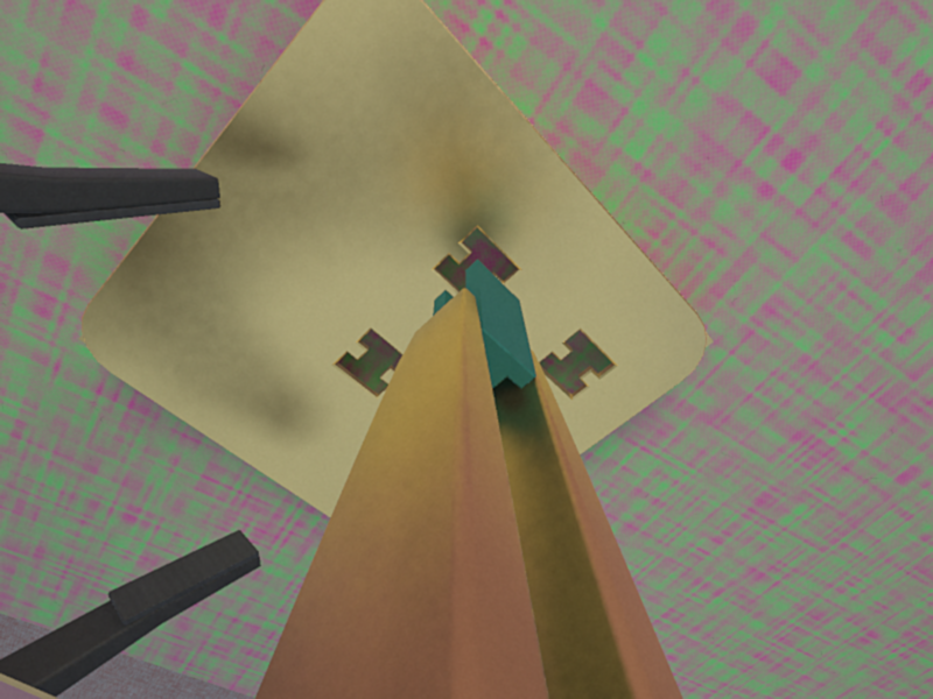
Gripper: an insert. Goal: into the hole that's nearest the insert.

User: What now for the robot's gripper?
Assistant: It's lined up and straight, so slide it straight in.
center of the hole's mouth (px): (476, 270)
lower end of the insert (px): (477, 299)
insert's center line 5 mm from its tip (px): (477, 307)
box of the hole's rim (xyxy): [437, 231, 515, 306]
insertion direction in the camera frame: [-0.02, -0.49, 0.87]
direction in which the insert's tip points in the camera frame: [-0.02, -0.49, 0.87]
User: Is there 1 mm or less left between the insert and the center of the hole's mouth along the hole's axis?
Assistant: no
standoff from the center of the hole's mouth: 22.2 mm
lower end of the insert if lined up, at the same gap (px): (478, 301)
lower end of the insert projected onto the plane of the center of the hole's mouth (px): (475, 268)
